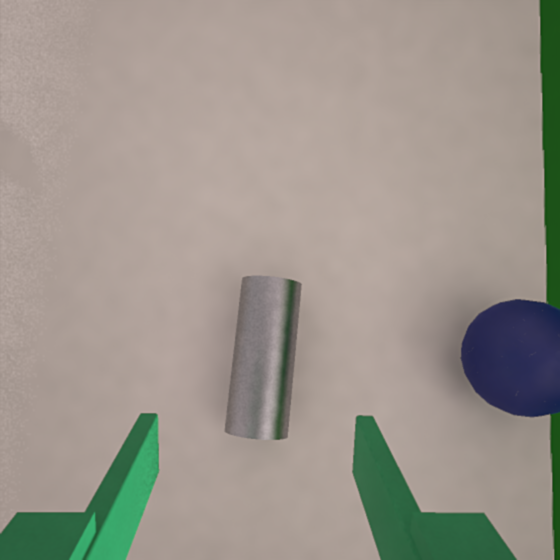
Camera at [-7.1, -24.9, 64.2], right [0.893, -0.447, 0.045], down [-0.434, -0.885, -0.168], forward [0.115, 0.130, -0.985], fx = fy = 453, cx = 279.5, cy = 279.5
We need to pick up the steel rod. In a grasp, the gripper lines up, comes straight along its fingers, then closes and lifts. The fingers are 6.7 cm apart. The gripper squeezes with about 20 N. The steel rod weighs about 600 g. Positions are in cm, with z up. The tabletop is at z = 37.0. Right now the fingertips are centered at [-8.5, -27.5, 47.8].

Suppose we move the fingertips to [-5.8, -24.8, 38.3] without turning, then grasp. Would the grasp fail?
No
